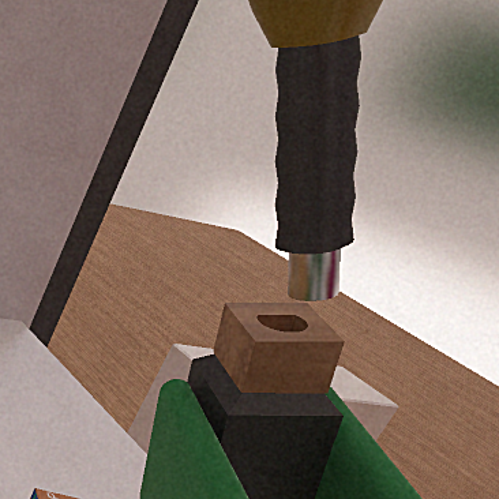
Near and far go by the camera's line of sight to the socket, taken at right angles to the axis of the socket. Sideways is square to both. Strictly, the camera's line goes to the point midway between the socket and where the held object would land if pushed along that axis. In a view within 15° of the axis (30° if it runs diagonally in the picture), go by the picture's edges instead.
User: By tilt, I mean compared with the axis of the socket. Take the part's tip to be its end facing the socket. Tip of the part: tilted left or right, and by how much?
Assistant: Right by 13°
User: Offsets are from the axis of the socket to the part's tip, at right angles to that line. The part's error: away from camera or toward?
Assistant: Toward the camera.
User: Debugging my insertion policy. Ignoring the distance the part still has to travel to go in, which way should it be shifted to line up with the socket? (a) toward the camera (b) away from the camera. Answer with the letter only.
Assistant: b
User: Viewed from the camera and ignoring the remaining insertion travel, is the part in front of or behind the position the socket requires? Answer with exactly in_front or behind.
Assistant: in_front
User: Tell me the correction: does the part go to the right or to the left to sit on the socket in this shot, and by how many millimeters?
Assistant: To the left, 2.0 millimeters
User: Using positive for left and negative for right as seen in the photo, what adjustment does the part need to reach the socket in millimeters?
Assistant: +2.0 mm
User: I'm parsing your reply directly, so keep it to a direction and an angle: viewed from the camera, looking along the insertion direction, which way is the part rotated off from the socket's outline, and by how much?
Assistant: counterclockwise 31°
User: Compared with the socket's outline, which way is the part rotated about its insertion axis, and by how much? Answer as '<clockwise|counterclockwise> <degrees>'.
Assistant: counterclockwise 31
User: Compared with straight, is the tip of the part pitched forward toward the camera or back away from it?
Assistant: The tip is pitched forward toward the camera.
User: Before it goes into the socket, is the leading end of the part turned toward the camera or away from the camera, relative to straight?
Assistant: toward
